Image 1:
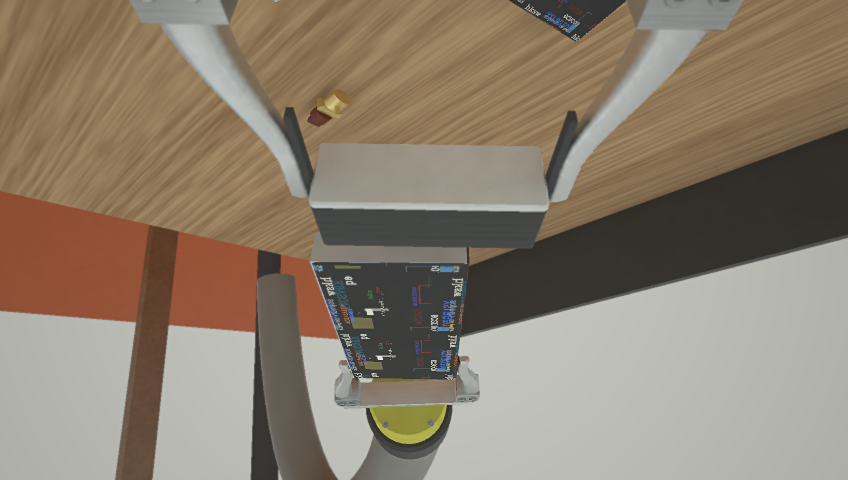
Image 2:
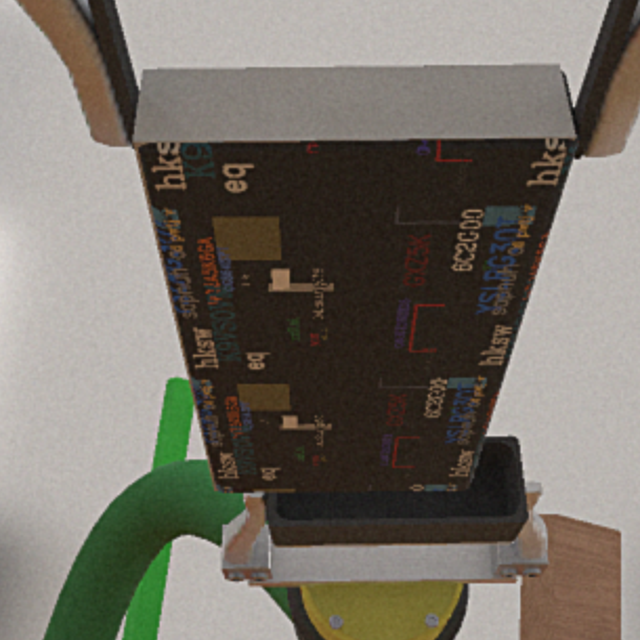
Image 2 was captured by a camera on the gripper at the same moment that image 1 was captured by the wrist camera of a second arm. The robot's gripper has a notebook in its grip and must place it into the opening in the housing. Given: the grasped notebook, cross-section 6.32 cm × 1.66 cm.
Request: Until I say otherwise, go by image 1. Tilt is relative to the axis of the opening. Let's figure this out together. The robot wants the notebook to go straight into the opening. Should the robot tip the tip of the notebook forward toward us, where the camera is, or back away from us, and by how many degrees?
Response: Forward toward us, 5 degrees.
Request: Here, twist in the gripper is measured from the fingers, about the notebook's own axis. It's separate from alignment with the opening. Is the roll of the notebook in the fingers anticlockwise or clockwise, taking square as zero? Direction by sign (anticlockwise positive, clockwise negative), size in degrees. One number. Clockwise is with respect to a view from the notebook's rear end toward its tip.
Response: +3
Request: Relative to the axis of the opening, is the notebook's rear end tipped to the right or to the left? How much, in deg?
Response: 0°
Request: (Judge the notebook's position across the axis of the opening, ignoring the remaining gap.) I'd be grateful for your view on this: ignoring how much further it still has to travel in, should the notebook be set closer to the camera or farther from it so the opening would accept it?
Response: closer
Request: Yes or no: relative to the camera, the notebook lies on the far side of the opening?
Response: Yes
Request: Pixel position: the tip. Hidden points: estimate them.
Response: [390, 247]
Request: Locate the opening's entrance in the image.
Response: [428, 216]
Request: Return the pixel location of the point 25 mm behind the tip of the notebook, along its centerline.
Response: [394, 279]
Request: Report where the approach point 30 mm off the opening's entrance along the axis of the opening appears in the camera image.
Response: [427, 258]
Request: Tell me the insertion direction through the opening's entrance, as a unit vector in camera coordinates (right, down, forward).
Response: [0.00, -0.53, -0.85]
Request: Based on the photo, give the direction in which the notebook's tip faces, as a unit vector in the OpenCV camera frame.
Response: [-0.01, -0.60, -0.80]
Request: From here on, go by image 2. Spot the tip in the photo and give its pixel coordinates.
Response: [342, 461]
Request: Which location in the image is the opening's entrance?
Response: [395, 480]
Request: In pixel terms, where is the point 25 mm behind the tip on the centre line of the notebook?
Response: [343, 417]
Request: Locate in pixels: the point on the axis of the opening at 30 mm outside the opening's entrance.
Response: [401, 443]
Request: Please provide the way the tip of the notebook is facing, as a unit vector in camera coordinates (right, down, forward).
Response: [0.01, 0.59, 0.81]
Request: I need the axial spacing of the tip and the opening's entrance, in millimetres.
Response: 28
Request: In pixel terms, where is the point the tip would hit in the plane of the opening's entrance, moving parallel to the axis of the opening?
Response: [341, 494]
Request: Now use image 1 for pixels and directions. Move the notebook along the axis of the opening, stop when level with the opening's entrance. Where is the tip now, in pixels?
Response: [386, 207]
